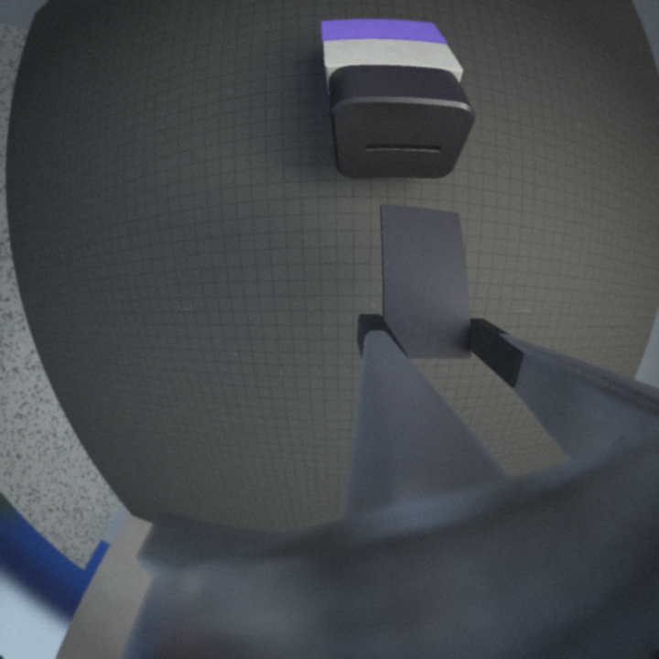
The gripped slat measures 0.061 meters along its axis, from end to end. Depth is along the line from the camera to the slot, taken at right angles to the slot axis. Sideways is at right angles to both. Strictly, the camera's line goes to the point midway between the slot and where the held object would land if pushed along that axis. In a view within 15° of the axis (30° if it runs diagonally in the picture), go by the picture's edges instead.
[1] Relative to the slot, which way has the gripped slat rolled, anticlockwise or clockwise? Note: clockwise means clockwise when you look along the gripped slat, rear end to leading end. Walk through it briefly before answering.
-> Across its leading end, its midline runs from (380, 205) to (457, 214)
Matched to the slot, that would run from (379, 207) to (459, 212)
So it's rolled about 6° clockwise
So: clockwise
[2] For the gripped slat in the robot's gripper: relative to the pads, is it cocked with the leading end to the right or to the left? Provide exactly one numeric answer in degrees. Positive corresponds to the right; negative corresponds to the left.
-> 0
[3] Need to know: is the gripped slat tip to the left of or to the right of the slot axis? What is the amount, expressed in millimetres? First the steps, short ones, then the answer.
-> Leading end at (420, 209), slot at (403, 147)
Gap along the axis ≈ 36.1 mm
Pushed straight in, it lands at (407, 146)
Its miss has a component of 4.1 px to the right
Scale that way ≈ 2.09 px/mm
Offset = 4.1 / 2.09 = 2.0 mm
So: 2.0 mm right
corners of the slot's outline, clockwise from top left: (366, 144), (440, 146), (438, 151), (366, 149)
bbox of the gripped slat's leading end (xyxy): [379, 203, 459, 215]
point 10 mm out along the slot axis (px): (407, 162)
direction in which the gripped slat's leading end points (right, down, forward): [0.03, -0.99, 0.14]
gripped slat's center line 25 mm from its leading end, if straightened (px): (429, 265)
